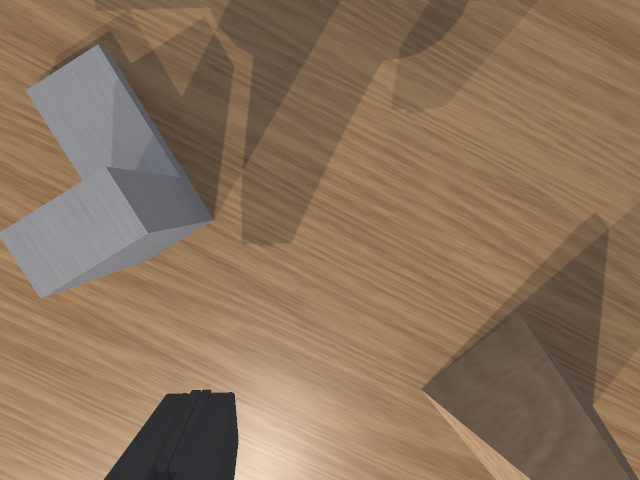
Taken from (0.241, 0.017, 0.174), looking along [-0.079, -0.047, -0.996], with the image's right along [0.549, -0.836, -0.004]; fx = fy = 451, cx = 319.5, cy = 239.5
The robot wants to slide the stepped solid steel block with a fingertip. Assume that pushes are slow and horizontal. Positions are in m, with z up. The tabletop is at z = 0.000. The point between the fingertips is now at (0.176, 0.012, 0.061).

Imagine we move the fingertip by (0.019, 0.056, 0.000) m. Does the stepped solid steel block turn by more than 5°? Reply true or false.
true

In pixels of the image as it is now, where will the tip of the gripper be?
(57, 236)

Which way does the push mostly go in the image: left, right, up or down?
up

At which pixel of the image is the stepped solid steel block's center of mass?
(123, 196)

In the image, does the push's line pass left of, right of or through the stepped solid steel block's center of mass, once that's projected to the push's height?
Left of it

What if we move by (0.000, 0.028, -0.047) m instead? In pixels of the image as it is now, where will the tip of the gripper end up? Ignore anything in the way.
(172, 311)

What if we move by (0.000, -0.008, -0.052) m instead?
(257, 360)

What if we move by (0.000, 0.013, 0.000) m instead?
(162, 387)

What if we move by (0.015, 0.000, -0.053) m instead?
(261, 315)
